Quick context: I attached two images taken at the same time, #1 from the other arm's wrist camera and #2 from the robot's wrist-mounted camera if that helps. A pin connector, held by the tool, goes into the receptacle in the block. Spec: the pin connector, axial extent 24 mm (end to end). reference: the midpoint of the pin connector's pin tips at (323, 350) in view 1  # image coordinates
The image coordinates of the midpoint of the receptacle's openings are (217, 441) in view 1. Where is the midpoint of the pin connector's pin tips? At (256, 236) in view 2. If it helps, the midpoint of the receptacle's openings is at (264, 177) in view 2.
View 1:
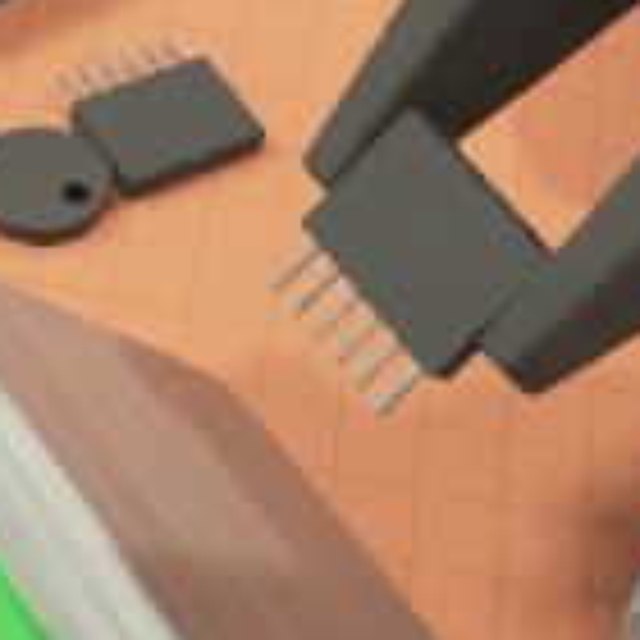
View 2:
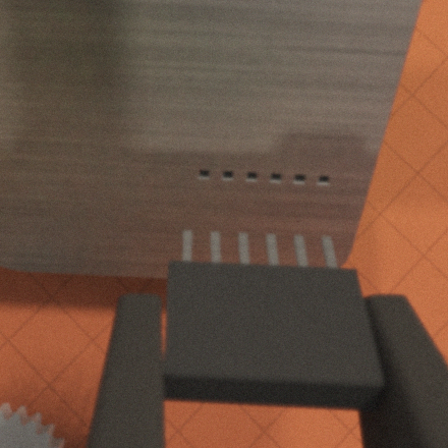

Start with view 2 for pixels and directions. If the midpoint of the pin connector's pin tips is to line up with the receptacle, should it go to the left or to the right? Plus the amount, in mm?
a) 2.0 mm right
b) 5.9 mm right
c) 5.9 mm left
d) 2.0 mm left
a
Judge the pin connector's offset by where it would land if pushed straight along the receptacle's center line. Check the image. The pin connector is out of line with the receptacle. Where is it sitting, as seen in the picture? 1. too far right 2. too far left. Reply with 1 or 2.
2
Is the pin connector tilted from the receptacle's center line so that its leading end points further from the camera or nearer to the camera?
further
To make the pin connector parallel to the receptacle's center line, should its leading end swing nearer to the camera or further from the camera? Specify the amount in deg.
nearer, 6°
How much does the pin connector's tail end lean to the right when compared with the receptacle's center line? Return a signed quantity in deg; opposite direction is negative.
-1
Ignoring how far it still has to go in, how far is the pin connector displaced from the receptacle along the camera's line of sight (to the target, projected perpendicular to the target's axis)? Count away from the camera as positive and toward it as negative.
-4.8 mm
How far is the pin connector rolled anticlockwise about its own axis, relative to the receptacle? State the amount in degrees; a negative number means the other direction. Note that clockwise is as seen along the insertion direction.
+2
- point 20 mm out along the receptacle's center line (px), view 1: (350, 311)
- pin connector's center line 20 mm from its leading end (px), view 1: (458, 213)
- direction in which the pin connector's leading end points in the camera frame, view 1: [-0.64, 0.71, 0.28]
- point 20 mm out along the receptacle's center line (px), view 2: (278, 285)
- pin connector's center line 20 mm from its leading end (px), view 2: (268, 361)
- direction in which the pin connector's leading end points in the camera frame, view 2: [0.06, -0.51, 0.86]
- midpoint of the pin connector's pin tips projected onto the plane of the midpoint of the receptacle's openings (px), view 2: (247, 154)
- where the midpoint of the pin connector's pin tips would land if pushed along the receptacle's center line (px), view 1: (215, 455)
